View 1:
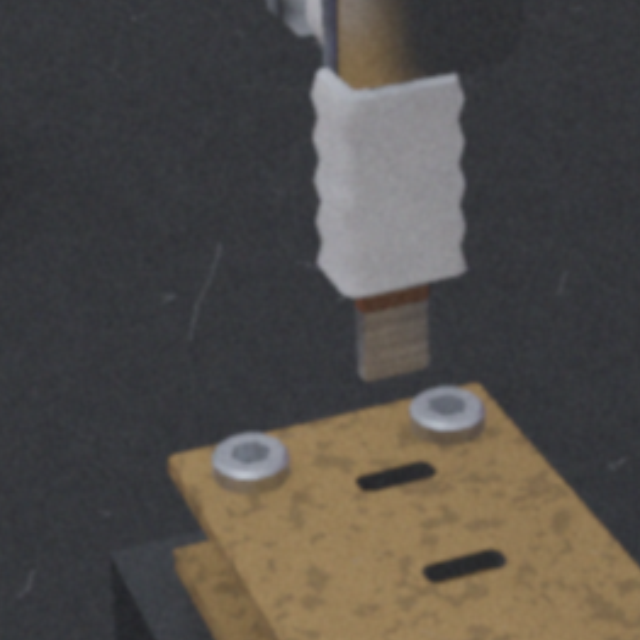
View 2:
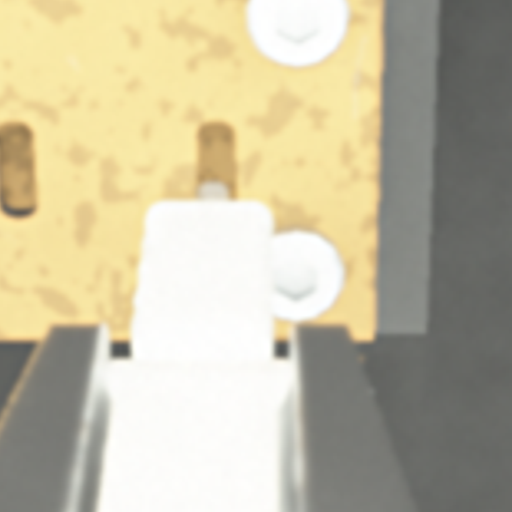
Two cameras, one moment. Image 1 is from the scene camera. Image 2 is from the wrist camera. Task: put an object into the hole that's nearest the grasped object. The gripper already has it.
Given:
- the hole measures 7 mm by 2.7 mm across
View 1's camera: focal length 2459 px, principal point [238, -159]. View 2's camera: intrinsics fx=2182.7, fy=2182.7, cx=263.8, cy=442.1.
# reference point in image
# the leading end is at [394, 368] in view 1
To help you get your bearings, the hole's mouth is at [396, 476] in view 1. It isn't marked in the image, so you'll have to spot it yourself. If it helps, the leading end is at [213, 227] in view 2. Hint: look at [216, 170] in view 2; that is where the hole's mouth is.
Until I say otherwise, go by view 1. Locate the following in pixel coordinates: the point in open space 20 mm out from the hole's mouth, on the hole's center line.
[391, 261]
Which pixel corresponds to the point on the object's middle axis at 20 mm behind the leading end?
[388, 147]
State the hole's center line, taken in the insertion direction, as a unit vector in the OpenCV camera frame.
[0.04, 0.95, 0.32]
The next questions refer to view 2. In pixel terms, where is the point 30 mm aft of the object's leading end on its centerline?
[200, 447]
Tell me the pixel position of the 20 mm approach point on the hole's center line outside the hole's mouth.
[210, 289]
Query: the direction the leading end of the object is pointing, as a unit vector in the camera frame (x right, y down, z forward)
[0.00, -0.46, 0.89]
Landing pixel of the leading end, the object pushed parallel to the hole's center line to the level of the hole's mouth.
[216, 171]
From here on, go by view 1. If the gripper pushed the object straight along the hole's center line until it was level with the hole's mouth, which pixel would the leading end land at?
[396, 476]
